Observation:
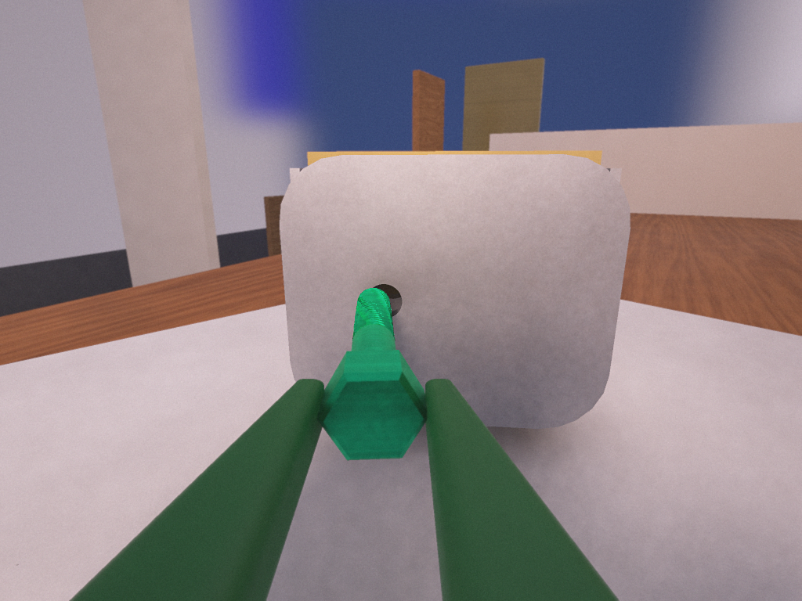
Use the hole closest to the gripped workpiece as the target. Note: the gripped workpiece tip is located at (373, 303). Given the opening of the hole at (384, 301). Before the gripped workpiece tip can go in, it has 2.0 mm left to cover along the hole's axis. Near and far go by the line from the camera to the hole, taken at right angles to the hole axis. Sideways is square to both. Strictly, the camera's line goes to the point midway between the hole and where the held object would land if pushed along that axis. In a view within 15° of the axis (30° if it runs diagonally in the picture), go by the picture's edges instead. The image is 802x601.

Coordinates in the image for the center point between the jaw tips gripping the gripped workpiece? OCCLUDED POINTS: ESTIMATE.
(374, 399)
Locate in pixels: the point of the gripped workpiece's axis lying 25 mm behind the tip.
(373, 332)
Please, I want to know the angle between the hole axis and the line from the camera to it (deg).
18°
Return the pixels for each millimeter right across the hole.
3.3
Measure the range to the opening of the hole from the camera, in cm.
13.4 cm
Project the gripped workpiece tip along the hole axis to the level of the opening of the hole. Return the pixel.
(374, 301)
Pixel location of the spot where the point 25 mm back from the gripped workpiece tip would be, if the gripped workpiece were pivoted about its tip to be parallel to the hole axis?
(357, 333)
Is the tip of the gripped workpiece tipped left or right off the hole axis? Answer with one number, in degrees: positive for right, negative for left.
-8
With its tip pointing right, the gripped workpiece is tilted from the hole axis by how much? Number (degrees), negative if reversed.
-8
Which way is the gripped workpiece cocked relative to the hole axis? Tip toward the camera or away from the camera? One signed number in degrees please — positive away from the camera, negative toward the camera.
4
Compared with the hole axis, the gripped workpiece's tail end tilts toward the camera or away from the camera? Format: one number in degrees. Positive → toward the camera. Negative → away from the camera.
4
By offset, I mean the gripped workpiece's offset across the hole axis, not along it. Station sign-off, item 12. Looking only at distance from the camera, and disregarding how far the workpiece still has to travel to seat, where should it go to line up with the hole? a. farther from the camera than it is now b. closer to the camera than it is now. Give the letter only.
b
